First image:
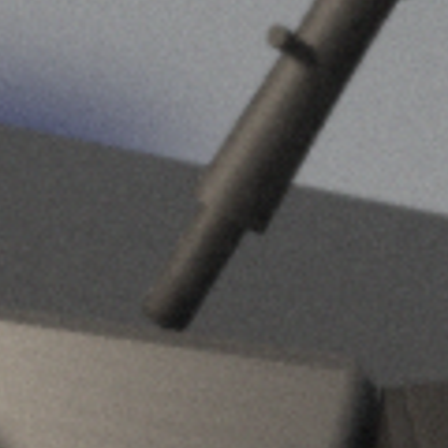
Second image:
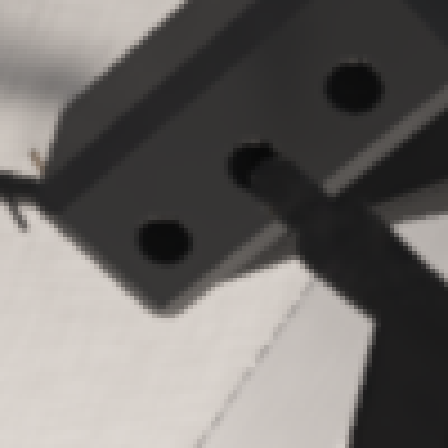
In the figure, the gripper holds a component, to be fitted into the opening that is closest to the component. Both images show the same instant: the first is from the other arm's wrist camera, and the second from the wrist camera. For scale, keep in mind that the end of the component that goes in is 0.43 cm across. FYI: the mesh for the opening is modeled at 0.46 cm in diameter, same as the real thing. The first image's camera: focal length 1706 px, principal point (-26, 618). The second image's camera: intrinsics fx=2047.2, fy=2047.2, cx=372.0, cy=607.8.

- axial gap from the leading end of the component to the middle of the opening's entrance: 2 mm
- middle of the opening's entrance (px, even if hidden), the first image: (143, 348)
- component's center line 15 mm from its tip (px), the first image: (258, 161)
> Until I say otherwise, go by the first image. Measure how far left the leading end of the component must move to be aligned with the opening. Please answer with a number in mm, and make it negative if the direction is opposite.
+1
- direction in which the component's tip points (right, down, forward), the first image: [-0.49, 0.80, 0.34]
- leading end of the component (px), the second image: (269, 178)
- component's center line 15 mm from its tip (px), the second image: (367, 263)
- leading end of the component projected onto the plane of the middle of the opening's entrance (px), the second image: (271, 164)
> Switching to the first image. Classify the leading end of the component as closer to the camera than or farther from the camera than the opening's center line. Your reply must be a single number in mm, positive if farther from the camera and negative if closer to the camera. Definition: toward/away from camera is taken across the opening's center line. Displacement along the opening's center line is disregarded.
-1
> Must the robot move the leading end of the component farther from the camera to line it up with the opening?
yes
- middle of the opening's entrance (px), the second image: (256, 166)
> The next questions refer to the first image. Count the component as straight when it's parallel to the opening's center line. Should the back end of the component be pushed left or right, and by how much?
Left, 16°
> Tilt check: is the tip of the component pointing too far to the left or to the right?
left
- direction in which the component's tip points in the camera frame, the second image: [-0.52, -0.56, 0.64]
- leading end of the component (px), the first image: (159, 323)
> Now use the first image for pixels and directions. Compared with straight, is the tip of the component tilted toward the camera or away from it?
The tip is tilted 30° away from the camera.
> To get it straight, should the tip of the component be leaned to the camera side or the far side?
Lean it 30° to the camera side.
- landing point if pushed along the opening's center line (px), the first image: (153, 346)
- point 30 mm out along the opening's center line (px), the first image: (233, 30)
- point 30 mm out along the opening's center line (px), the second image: (223, 380)
